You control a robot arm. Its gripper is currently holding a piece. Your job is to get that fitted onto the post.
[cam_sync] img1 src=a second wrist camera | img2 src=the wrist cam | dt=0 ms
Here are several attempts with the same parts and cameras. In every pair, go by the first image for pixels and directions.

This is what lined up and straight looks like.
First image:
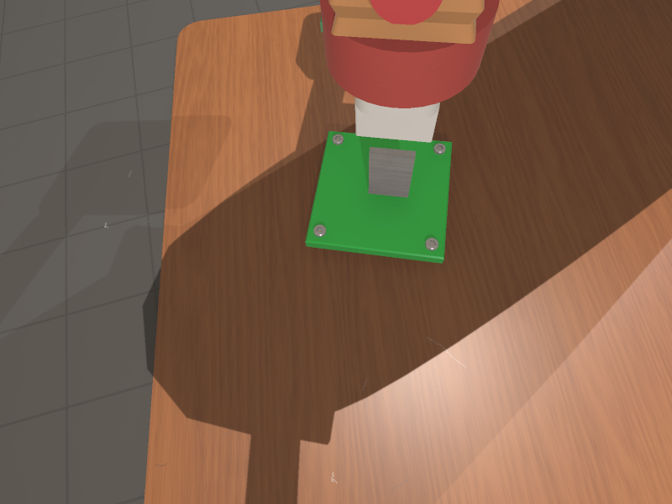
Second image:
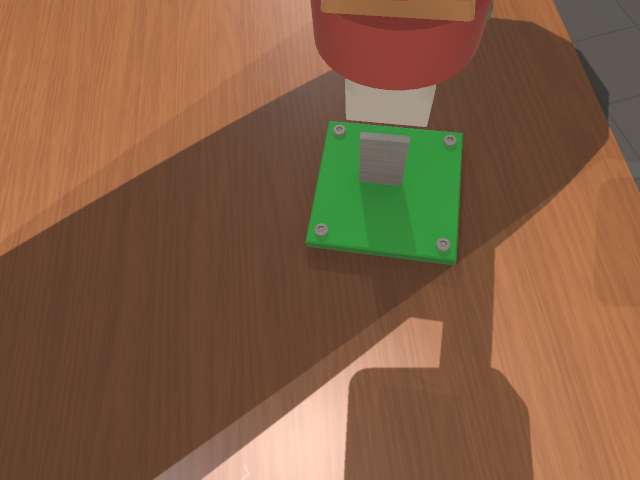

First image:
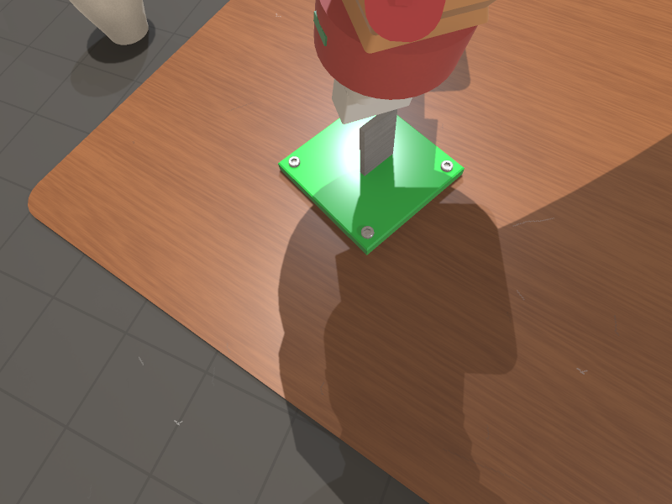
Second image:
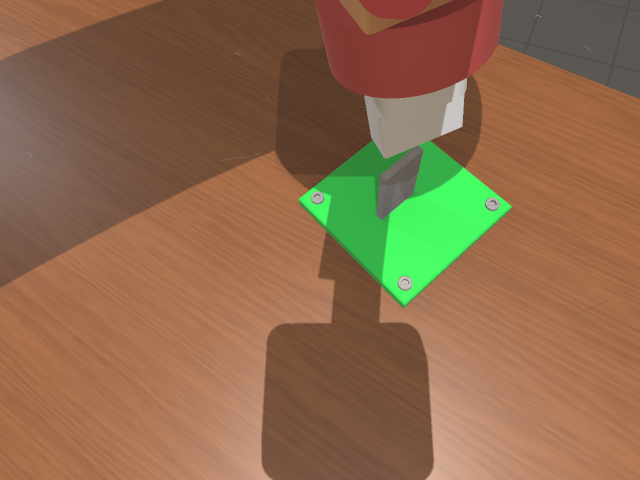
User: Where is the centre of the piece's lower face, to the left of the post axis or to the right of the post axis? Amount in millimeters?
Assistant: Left, 3.1 mm

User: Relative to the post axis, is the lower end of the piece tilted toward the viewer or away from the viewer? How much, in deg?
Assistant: Away, 9°

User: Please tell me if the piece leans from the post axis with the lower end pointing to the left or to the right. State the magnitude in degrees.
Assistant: Left, 9°

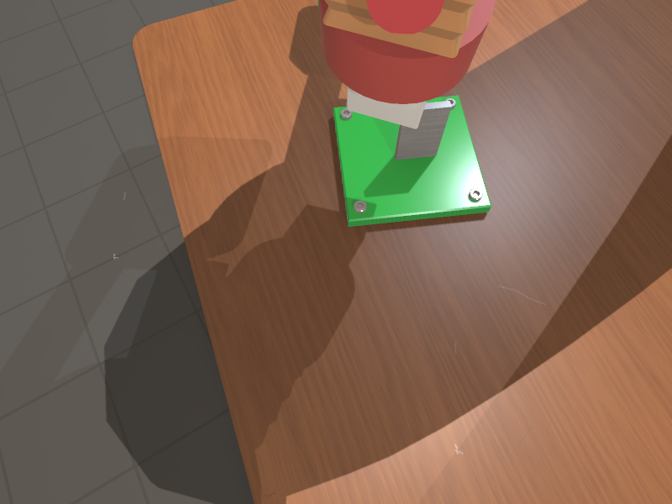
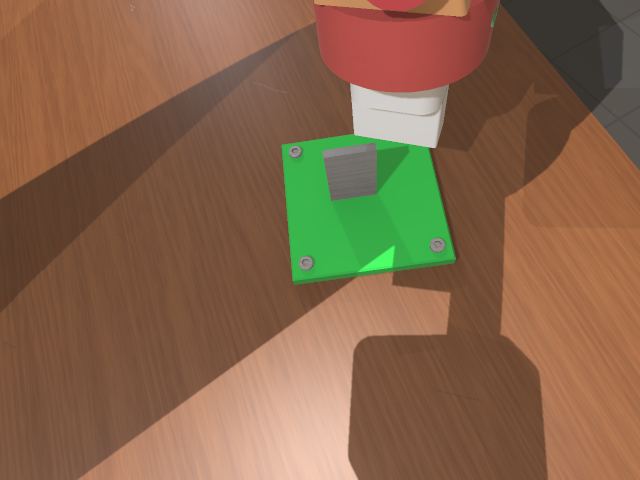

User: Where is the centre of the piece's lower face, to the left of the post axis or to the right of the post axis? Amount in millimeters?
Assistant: Left, 14.4 mm

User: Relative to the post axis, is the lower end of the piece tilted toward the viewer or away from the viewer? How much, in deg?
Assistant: Away, 9°

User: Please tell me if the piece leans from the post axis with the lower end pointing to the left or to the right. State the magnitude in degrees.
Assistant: Left, 2°
